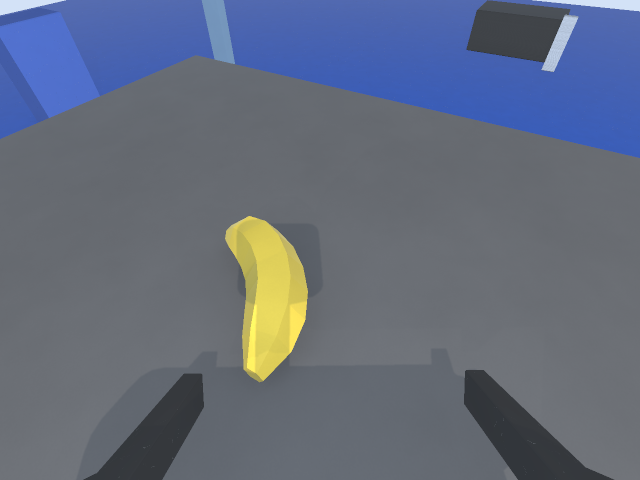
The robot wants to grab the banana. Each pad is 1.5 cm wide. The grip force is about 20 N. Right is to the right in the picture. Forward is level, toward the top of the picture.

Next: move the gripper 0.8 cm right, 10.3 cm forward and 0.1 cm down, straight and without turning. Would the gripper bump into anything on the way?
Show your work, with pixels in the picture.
Path of the gripper's tip: [333, 389] to [342, 220]
Height above the table: 2.4 cm to 2.3 cm
After 7.6 cm, a finger hits the banana at [245, 266].
Answer: Yes.

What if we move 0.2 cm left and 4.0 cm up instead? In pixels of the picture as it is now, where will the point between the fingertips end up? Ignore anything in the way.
[328, 344]
